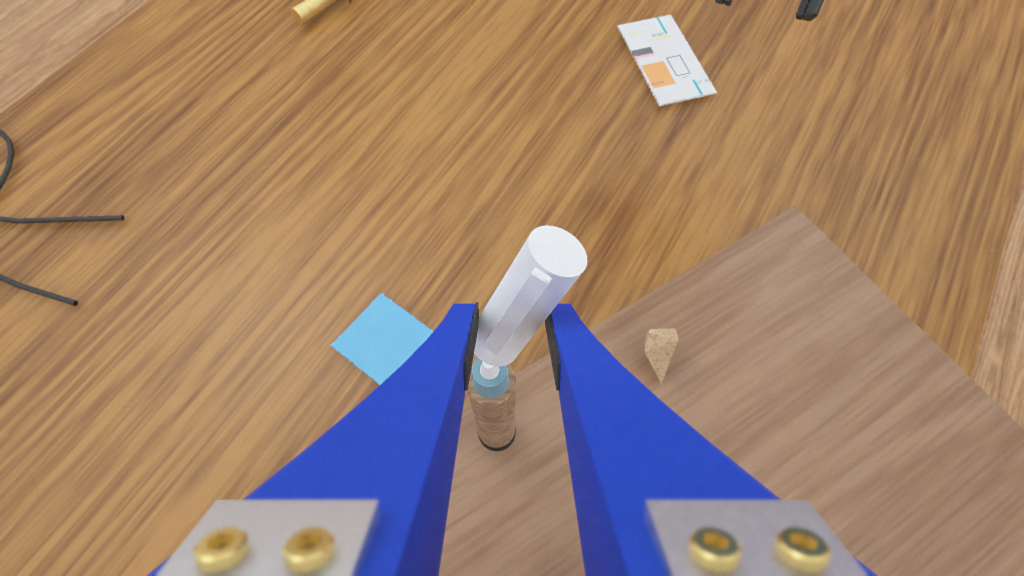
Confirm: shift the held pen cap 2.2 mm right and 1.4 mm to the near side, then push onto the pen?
No. That move goes the wrong way. Tilt the held pen cap's back end 23 degrees left and 9 degrees to the near side, pivoting on its leading end. Move the held pen cap 2.2 mm left and 1.4 mm to the near side. Then guide it straight on.

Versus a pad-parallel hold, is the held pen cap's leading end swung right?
no

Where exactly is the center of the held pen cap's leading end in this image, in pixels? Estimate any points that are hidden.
[493, 343]

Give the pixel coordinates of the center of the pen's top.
[488, 362]

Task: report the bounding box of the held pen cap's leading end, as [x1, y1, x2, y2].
[469, 321, 518, 366]

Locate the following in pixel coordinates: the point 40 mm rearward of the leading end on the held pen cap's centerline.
[548, 265]

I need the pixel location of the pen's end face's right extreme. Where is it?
[494, 361]

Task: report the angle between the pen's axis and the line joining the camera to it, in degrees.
19 degrees

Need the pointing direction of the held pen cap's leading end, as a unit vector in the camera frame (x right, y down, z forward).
[-0.37, 0.57, 0.73]

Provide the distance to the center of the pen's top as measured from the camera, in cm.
18.8 cm

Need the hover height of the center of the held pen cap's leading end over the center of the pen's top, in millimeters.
13.0 mm

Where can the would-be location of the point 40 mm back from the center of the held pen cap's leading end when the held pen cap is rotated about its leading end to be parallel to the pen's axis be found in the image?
[488, 284]

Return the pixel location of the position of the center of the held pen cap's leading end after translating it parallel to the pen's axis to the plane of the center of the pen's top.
[495, 357]

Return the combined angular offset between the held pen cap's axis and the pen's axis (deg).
24 degrees
